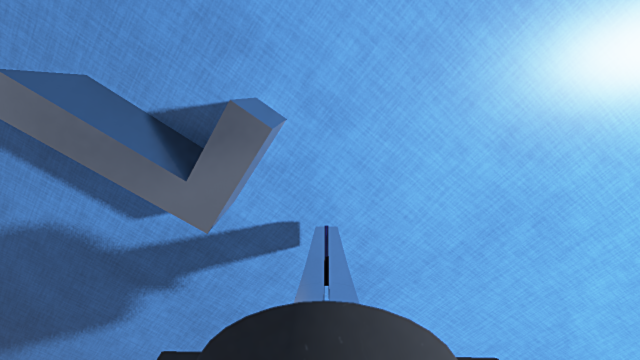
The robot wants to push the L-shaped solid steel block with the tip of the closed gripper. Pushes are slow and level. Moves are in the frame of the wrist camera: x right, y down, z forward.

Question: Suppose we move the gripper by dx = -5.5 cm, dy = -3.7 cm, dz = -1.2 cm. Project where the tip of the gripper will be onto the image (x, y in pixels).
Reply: (220, 173)

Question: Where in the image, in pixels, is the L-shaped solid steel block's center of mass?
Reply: (173, 149)

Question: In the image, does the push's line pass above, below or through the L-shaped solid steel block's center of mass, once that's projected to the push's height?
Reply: Through it

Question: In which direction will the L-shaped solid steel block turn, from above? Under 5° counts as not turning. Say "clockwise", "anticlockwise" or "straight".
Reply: straight

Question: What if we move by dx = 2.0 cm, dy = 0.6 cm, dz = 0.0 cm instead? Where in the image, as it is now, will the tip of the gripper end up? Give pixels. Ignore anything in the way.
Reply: (362, 249)
